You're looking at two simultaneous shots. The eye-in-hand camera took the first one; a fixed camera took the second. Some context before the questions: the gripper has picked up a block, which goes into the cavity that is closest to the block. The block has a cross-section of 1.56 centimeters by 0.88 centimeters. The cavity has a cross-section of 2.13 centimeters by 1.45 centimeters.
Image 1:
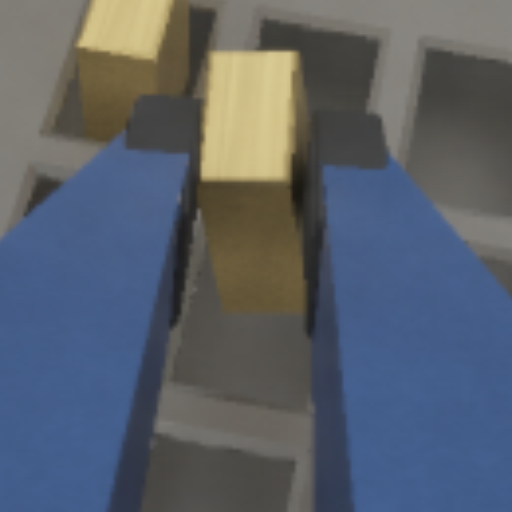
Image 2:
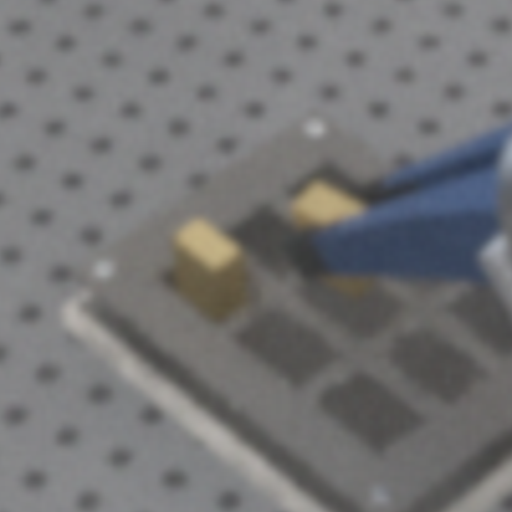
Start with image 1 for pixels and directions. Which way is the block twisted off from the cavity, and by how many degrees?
Counterclockwise, 8°
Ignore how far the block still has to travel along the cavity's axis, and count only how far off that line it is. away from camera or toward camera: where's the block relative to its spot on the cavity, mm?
away from camera, 3.2 mm
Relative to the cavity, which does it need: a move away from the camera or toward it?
toward
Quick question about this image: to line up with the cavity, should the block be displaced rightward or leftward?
It should be displaced leftward.
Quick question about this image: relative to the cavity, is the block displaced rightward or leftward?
It's displaced rightward.
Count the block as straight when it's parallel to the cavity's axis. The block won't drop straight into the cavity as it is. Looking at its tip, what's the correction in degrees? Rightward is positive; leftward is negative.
-7°
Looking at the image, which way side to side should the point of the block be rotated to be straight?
Left
